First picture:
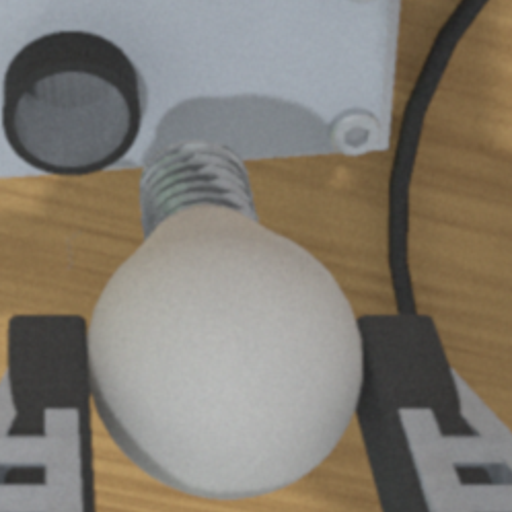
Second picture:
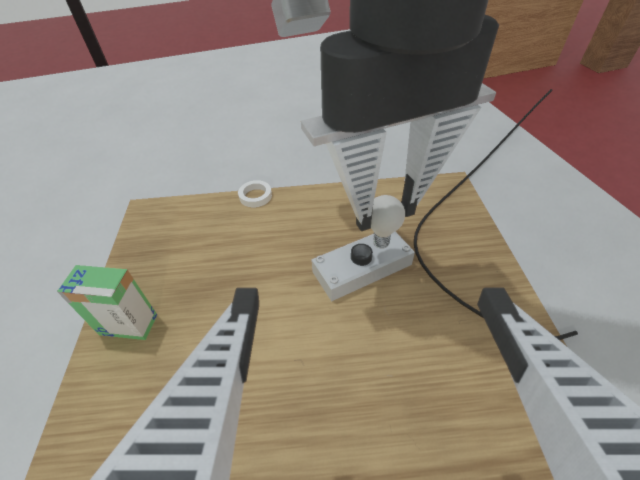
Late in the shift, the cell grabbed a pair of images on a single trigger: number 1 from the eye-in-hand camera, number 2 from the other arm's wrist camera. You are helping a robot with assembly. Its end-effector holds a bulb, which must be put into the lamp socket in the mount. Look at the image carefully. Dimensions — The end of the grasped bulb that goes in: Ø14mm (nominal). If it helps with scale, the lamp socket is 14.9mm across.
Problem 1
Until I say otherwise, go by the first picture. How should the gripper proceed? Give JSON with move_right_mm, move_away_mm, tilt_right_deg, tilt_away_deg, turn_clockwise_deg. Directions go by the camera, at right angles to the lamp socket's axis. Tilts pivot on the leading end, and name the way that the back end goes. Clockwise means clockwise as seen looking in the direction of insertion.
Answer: {"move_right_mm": -14.5, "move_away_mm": -5.7, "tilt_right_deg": 0, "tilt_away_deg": 0, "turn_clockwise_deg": 0}
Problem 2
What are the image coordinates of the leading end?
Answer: (192, 181)
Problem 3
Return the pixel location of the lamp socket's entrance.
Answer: (71, 120)
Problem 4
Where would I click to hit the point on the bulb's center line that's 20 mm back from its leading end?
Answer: (210, 287)
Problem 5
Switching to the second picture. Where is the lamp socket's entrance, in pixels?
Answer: (361, 251)
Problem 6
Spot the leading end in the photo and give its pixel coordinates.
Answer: (381, 242)
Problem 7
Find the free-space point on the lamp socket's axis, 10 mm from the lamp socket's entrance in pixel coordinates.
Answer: (362, 243)
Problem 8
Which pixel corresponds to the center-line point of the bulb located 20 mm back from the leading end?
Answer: (383, 225)
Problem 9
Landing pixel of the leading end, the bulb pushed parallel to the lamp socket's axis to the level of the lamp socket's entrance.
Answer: (380, 249)
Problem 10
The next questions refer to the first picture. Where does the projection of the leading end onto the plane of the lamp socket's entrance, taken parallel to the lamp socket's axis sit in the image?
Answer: (186, 143)
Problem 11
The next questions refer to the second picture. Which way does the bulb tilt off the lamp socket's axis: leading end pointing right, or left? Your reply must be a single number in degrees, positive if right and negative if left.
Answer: 0.0
